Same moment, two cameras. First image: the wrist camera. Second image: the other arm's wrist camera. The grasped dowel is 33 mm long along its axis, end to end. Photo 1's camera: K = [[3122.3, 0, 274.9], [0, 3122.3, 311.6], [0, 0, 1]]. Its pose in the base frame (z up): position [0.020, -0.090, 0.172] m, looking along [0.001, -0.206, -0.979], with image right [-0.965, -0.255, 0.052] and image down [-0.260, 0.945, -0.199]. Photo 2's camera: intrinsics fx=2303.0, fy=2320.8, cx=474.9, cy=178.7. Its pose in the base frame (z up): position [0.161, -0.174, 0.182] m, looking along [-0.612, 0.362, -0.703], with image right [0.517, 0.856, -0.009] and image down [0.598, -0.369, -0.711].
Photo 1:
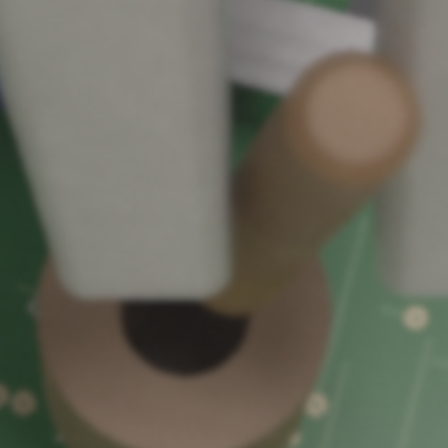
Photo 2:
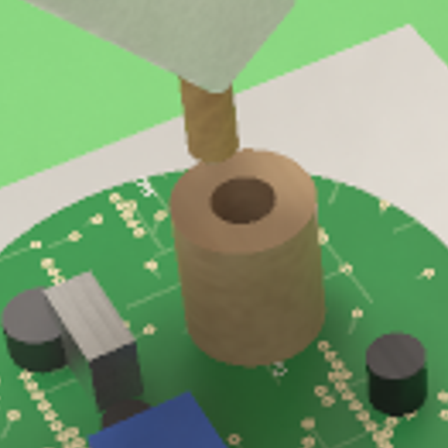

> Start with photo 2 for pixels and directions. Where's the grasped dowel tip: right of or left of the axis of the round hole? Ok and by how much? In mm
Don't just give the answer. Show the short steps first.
Tip at (214, 152), round hole at (243, 200)
Gap along the axis ≈ 5.4 mm
Pushed straight in, it lands at (219, 195)
Its miss has a component of 22.8 px left
Scale that way ≈ 11.14 px/mm
Offset = 22.8 / 11.14 = 2.0 mm
So: Left, 2.0 mm
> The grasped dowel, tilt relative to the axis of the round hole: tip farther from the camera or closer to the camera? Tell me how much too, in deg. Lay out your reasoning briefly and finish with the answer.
Tip at (214, 152)
10 mm back along its center line: (203, 59)
If it were straight, that would be at (203, 67)
The difference has a component of 8.2 px farther from the camera
At about 7.78 px/mm, that's 8.2 / 7.78 = 1.1 mm
Its tail end leans asin(1.1 / 10) = 6° that way, so its tip points closer to the camera
So: Closer, 6°
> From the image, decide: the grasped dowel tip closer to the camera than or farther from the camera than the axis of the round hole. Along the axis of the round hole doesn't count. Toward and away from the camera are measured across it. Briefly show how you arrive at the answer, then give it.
Tip at (214, 152), round hole at (243, 200)
Gap along the axis ≈ 5.4 mm
Pushed straight in, it lands at (219, 195)
Its miss has a component of 7.4 px farther from the camera
Scale that way ≈ 7.86 px/mm
Offset = 7.4 / 7.86 = 0.9 mm
So: Farther
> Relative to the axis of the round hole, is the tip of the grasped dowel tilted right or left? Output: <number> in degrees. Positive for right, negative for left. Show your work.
Tip at (214, 152)
10 mm back along its center line: (203, 59)
If it were straight, that would be at (203, 67)
The difference has a component of 0.0 px right
At about 11.73 px/mm, that's 0.0 / 11.73 = 0.0 mm
Its tail end leans asin(0.0 / 10) = 0° that way
So: 0
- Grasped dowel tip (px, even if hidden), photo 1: (234, 263)
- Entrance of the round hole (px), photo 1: (185, 312)
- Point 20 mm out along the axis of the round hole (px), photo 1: (197, 209)
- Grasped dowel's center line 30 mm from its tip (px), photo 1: (342, 131)
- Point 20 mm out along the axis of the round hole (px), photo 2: (224, 31)
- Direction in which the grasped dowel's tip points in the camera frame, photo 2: [0.03, 0.78, 0.62]
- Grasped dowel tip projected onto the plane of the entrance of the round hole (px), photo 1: (229, 289)
